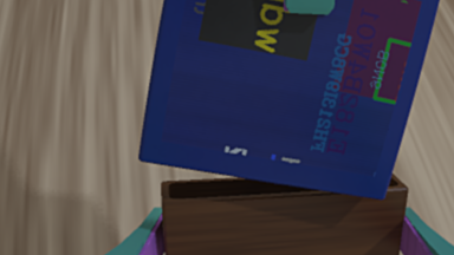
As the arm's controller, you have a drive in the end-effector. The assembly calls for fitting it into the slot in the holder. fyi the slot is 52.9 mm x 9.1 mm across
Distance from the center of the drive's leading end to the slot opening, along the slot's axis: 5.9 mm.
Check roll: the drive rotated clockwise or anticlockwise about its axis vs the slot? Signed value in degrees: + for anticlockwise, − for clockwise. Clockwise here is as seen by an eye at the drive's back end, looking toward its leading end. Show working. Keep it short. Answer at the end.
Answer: Across its leading end, its midline runs from [139, 154] to [380, 193]
Matched to the slot, that would run from [138, 158] to [376, 189]
So it's rolled about 5° clockwise
Final answer: -5
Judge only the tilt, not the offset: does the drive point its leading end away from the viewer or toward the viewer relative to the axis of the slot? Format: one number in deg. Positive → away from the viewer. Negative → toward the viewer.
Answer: -2
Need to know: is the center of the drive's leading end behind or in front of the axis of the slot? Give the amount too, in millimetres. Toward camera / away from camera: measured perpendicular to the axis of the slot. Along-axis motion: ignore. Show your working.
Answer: Leading end at [264, 175], slot at [285, 184]
Gap along the axis ≈ 5.9 mm
Pushed straight in, it lands at [263, 200]
Its miss has a component of 16.9 px toward the viewer
Scale that way ≈ 1.84 px/mm
Offset = 16.9 / 1.84 = 9.2 mm
Final answer: in front, 9.2 mm
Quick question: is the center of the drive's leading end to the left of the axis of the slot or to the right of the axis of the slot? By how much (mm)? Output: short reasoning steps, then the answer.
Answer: Leading end at [264, 175], slot at [285, 184]
Gap along the axis ≈ 5.9 mm
Pushed straight in, it lands at [263, 200]
Its miss has a component of 21.8 px to the left
Scale that way ≈ 4.57 px/mm
Offset = 21.8 / 4.57 = 4.8 mm
Final answer: left, 4.8 mm
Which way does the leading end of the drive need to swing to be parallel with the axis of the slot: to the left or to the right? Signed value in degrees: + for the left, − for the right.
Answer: -11
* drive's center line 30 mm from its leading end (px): [296, 32]
